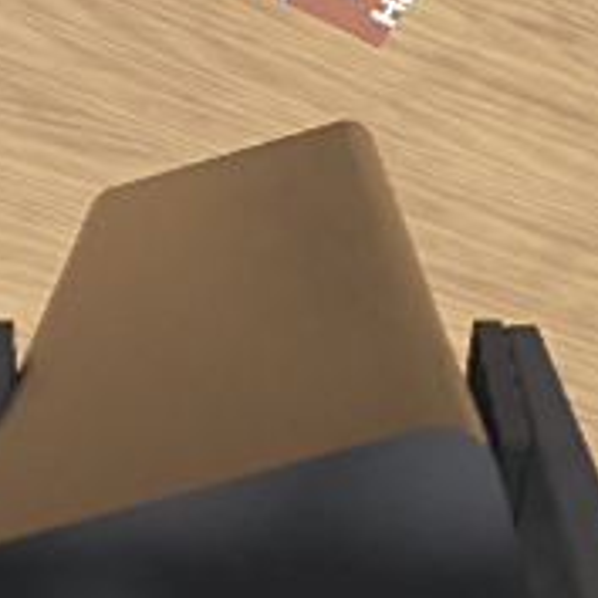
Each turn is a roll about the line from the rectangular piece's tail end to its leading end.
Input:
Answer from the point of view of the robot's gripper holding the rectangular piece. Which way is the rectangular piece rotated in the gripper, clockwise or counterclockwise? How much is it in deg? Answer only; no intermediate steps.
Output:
Counterclockwise, 17°
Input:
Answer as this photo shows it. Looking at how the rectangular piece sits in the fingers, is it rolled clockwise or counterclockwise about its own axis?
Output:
Counterclockwise
